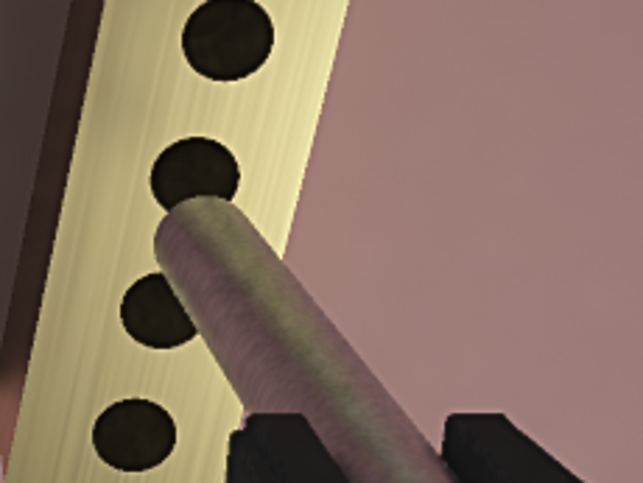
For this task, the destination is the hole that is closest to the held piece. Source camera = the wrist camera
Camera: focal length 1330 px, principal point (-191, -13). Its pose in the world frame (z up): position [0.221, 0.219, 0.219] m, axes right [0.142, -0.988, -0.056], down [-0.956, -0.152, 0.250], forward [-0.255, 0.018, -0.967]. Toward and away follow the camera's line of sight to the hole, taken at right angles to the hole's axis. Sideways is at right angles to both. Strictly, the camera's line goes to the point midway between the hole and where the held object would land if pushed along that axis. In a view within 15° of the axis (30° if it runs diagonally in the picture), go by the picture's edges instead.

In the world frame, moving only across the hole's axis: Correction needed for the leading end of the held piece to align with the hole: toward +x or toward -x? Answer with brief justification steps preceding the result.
Move to the right ≈ 3.4 mm, along [0.62, -0.78, 0.00]
Move away from the viewer ≈ 3.9 mm, along [-0.78, -0.62, 0.00]
x: 3.4 × 0.62 + 3.9 × -0.78 = -0.9 mm
=> -x

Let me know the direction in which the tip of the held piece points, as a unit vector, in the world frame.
[-0.01, 0.07, -1.00]

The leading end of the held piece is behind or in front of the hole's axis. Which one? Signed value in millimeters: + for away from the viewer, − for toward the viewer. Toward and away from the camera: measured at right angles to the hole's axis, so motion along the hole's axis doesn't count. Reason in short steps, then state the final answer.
Tip at (202, 242), hole at (194, 178)
Gap along the axis ≈ 26.3 mm
Pushed straight in, it lands at (163, 167)
Its miss has a component of 24.1 px toward the viewer
Scale that way ≈ 6.12 px/mm
Offset = 24.1 / 6.12 = 3.9 mm
=> -3.9

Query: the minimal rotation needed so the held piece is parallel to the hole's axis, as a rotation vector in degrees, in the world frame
[-4, -1, 0]

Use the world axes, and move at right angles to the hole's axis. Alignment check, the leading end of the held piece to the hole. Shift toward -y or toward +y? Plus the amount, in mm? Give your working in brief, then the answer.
Move to the right ≈ 3.4 mm, along [0.62, -0.78, 0.00]
Move away from the viewer ≈ 3.9 mm, along [-0.78, -0.62, 0.00]
y: 3.4 × -0.78 + 3.9 × -0.62 = -5.1 mm
=> 5.1 mm -y

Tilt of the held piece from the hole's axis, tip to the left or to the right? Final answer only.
left

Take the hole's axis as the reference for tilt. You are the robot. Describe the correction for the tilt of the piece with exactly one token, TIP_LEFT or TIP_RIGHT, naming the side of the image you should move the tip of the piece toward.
TIP_RIGHT

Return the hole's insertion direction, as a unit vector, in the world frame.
[0.00, 0.00, -1.00]
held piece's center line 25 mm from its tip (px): (269, 336)
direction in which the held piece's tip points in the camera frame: [-0.02, -0.25, 0.97]
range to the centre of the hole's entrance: 21.3 cm
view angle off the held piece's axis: 30°
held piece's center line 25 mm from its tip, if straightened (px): (253, 336)
